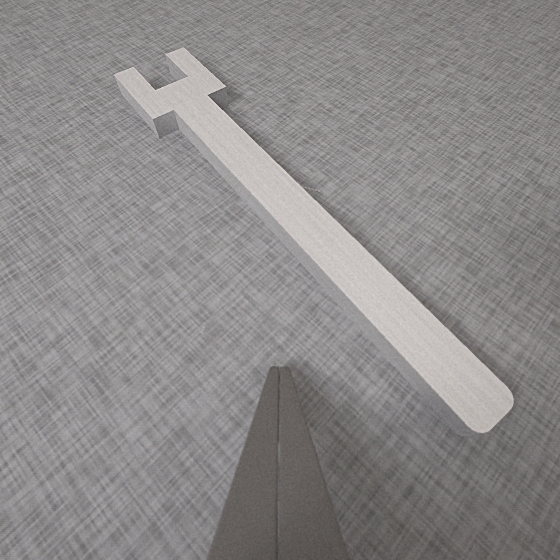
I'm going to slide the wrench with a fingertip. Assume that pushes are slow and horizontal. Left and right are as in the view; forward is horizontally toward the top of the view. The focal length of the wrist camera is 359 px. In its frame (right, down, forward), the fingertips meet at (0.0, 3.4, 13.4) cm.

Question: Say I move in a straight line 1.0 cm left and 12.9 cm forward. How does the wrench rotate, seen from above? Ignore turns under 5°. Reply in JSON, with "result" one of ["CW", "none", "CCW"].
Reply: {"result": "none"}

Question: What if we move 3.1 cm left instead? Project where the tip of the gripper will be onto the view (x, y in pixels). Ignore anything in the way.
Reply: (196, 371)

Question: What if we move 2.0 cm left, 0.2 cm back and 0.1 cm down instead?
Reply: (224, 376)
